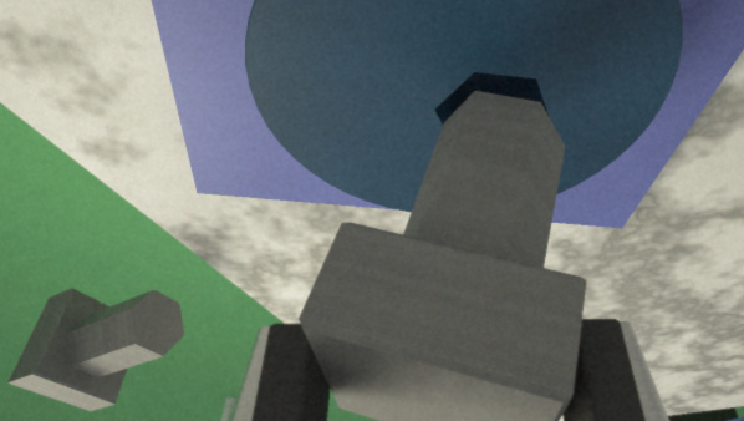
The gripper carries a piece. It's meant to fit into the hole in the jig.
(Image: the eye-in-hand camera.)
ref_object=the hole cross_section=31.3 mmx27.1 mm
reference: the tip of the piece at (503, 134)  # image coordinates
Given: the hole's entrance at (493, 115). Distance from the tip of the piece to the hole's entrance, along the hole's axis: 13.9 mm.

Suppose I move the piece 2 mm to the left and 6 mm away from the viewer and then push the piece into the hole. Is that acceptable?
No. Swing the piece's rear end 17° to the right, pivoting on its tip. Roll it 9° clockwise, as seen from its rear end. Then make that move, and guide it straight in.
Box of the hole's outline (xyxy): [437, 72, 548, 152]
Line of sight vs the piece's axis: 48°
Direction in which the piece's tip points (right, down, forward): [0.28, -0.74, 0.61]
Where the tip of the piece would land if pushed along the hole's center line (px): (497, 96)
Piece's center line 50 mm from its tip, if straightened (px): (530, 333)
